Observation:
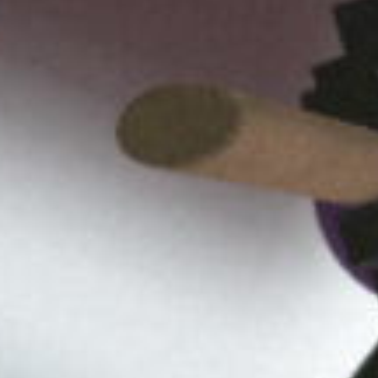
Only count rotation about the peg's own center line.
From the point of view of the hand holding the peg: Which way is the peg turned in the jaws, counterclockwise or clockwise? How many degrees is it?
8° counterclockwise
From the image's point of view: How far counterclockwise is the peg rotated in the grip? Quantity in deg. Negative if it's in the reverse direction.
-8
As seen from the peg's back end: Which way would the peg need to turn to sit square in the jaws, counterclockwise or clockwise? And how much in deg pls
8° clockwise
